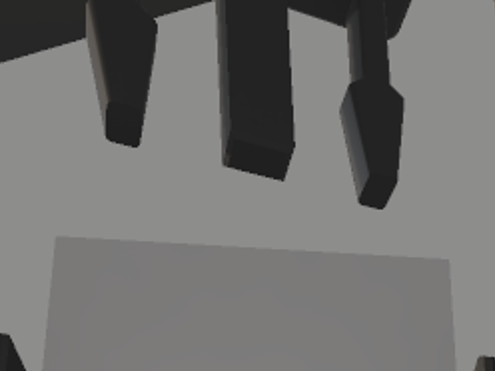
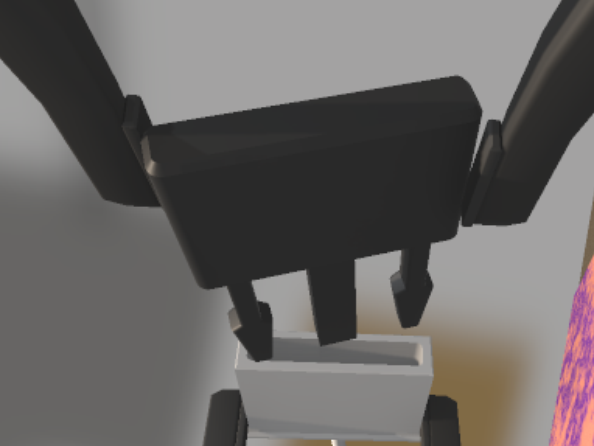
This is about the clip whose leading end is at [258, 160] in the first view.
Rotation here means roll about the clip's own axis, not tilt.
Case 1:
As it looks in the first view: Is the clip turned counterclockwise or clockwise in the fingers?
clockwise

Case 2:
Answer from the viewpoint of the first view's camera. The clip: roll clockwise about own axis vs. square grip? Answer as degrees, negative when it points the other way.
15

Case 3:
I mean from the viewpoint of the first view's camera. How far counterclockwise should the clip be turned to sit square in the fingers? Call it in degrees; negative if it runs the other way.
15

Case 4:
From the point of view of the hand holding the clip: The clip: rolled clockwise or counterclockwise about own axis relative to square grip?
counterclockwise
